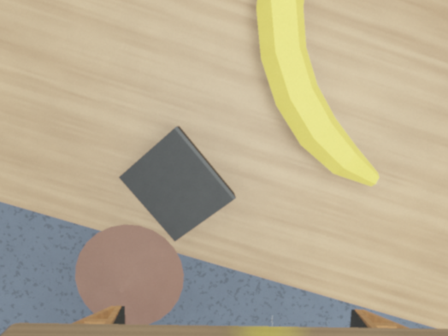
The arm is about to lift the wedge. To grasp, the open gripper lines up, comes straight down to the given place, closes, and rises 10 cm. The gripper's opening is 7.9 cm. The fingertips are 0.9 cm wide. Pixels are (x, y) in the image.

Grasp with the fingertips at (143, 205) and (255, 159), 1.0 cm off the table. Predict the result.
It slips out of the fingers as they lift.
